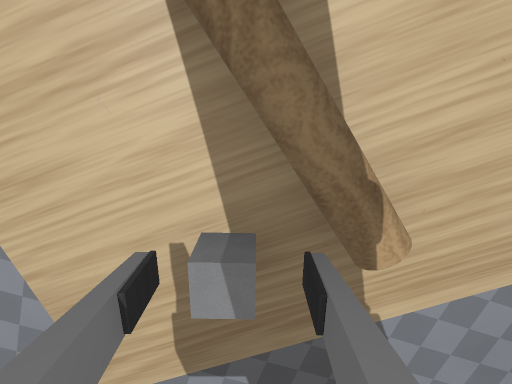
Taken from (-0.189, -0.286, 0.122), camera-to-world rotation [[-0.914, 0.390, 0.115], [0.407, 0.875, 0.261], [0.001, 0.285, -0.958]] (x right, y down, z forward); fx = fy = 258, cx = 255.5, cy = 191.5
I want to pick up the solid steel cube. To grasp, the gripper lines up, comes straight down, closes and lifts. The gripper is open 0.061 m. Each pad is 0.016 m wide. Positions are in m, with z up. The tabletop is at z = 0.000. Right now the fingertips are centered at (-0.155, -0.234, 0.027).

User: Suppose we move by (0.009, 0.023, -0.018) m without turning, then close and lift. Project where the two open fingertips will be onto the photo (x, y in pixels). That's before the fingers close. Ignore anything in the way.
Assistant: (178, 289) and (296, 289)

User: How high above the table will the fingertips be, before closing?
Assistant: 0.008 m

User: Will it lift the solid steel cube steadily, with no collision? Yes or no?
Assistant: Yes
